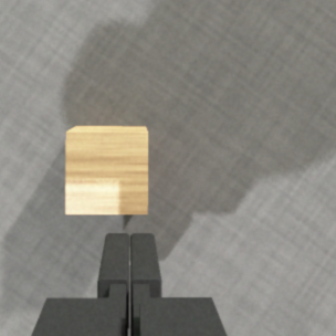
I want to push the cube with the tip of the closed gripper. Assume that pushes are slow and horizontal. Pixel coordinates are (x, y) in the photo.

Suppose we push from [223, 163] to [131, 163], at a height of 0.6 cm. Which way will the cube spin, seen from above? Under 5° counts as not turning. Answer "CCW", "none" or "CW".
none

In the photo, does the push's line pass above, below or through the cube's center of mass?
Through it

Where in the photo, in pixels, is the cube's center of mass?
[109, 166]
